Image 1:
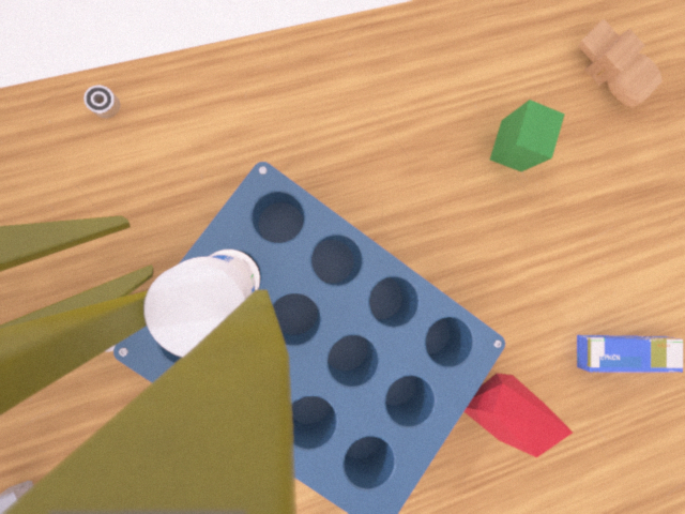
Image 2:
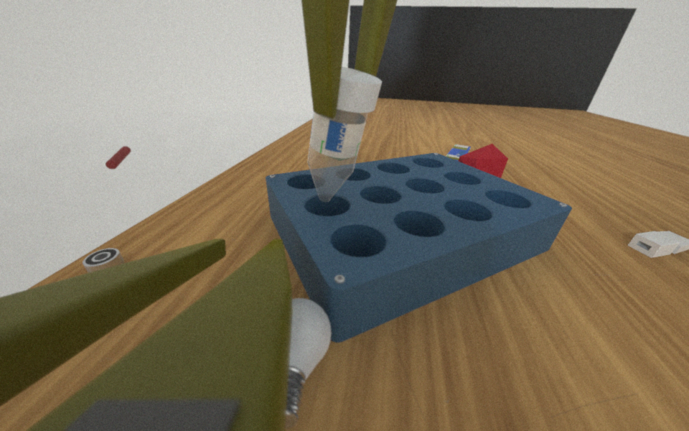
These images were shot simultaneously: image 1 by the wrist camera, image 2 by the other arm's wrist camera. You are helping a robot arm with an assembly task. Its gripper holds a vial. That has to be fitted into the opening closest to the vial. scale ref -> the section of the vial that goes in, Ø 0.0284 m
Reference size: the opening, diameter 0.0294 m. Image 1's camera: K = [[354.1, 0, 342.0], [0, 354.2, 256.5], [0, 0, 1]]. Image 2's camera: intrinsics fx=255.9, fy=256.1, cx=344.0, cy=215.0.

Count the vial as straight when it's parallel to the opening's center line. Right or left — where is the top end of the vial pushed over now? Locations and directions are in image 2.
It is pushed over to the right.
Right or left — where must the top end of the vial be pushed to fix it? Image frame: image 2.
It must be pushed to the left.
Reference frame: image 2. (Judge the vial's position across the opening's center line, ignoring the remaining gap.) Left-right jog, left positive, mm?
-2.0 mm
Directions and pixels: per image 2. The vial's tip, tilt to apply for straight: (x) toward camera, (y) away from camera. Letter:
x
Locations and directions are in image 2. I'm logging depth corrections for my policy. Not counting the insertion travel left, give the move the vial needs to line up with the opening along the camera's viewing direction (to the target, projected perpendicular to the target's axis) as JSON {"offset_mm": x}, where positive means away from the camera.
{"offset_mm": -5.5}
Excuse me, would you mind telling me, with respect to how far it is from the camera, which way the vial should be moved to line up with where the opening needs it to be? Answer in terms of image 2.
Nearer the camera
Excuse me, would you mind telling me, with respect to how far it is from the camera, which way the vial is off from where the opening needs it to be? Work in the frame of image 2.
Too far from the camera
